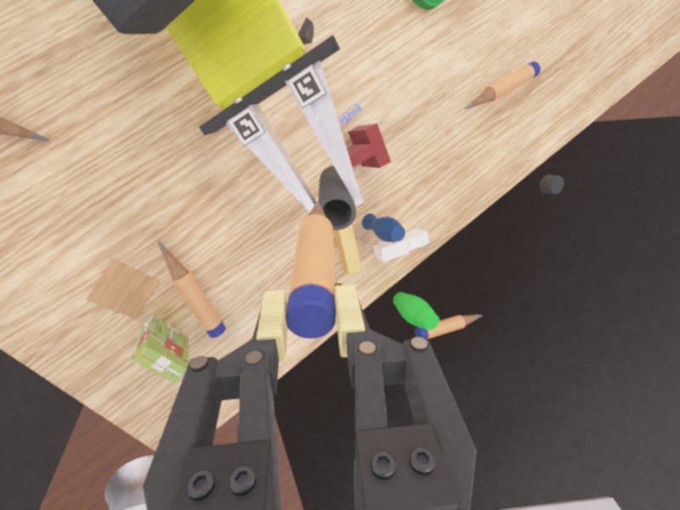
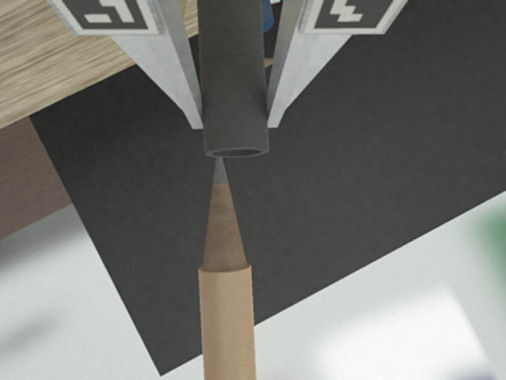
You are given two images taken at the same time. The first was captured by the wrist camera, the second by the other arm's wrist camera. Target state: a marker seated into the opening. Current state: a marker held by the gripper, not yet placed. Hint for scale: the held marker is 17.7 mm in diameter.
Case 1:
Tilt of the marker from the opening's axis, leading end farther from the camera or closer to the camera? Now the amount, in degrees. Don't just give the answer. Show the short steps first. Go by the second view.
Leading end at [219, 156]
50 mm back along its center line: [226, 303]
If it were straight, that would be at [226, 303]
The difference has a component of 0.0 px closer to the camera
At about 0.94 px/mm, that's 0.0 / 0.94 = 0.0 mm
Its back end leans asin(0.0 / 50) = 0° that way
Answer: 0 degrees

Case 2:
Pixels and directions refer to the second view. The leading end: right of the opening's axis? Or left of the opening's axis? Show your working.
Leading end at [219, 156], opening at [236, 153]
Gap along the axis ≈ 2.7 mm
Pushed straight in, it lands at [218, 148]
Its miss has a component of 17.7 px left
Scale that way ≈ 2.75 px/mm
Offset = 17.7 / 2.75 = 6.4 mm
Answer: Left

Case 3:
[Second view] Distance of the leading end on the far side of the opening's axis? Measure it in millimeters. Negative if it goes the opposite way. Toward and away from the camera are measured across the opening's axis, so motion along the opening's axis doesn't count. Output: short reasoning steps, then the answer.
The second view: leading end at [219, 156], opening at [236, 153]
The first view: leading end at [317, 202], opening at [336, 213]
Let g be the gap along the axis, d the offset away from the second view's camera, and s the offset to the right in the second view
s ≈ -6.4 mm
In the second view it looks 0.8 mm out along the axis: 0.99 g + 0.14 d = 0.8
In the first view it looks -7.3 mm out along the axis: 0.41 g + 0.82 d - 0.39 s = -7.3
Solving: g = 2.7 mm, d = -13.3 mm
Answer: -13.3
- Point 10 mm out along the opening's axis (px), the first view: [337, 219]
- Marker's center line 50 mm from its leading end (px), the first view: [315, 241]
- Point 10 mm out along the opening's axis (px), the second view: [238, 179]
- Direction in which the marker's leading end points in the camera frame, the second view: [-0.05, -1.00, 0.02]
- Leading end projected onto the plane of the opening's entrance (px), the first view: [317, 200]

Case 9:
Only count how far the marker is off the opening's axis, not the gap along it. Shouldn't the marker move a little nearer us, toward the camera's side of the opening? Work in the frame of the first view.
No

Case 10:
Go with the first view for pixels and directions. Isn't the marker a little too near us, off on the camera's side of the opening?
Yes

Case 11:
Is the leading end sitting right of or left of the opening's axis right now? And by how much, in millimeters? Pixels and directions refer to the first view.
Left, 12.1 mm

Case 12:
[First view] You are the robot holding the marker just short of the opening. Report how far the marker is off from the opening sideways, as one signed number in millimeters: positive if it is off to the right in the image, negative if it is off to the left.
-12.1 mm
